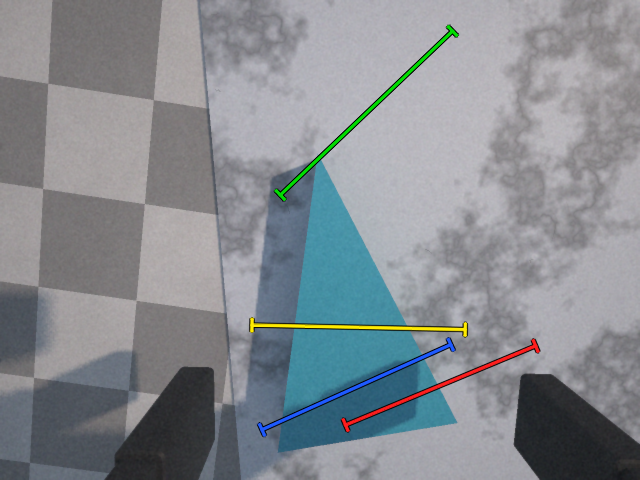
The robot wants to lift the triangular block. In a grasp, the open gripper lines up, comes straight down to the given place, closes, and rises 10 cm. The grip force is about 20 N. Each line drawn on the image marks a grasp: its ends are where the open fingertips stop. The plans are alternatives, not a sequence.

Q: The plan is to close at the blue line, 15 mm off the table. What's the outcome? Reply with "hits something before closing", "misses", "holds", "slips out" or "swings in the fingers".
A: holds

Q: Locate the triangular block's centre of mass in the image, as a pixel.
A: [349, 337]

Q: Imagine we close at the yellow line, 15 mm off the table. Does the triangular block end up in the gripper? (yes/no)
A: yes
